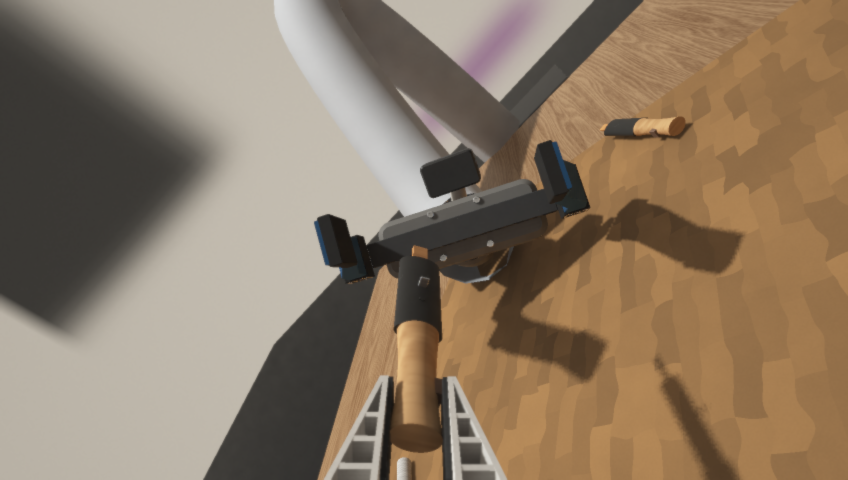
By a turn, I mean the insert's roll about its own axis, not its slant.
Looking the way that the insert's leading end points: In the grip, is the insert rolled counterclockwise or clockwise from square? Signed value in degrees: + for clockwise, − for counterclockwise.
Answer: 16
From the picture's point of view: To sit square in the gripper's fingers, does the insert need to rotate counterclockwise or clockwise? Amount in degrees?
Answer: 16° counterclockwise
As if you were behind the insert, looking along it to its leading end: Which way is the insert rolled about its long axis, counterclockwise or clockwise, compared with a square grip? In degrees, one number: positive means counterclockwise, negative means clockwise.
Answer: -16
